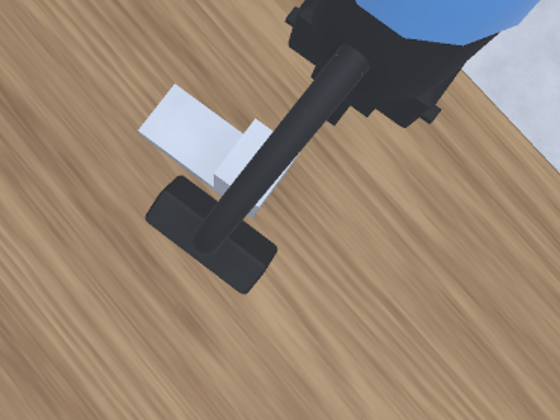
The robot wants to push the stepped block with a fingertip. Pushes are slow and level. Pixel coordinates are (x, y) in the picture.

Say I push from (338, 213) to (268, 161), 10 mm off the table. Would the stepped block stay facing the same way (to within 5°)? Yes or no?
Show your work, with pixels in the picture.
In the picture, it goes mostly left.
The center of mass is at (234, 161). Projected to the push's height, it's at (234, 166).
The push's line passes above the center of mass.
Pushing left, above the center of mass, turns it counterclockwise.
Answer: No
